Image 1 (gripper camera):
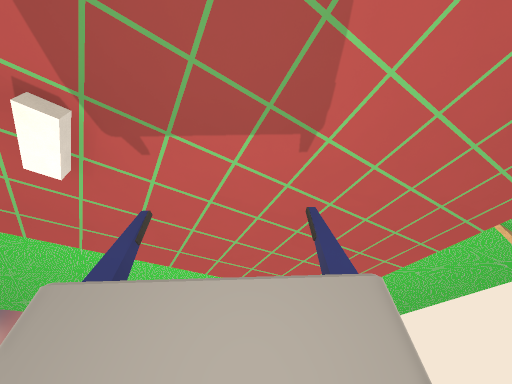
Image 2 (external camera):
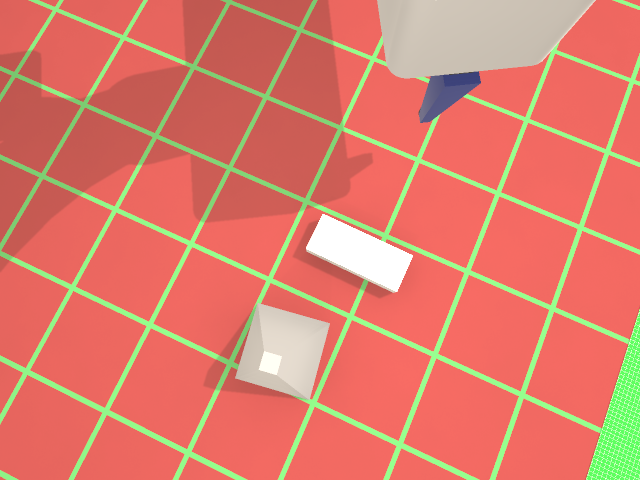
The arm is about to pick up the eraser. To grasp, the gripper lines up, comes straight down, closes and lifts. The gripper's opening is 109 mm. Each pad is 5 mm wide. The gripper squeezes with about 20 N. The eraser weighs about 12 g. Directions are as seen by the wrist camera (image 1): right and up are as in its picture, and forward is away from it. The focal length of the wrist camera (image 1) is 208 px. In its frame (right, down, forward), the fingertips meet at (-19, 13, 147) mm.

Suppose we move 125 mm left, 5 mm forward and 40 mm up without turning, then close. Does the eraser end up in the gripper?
Yes.
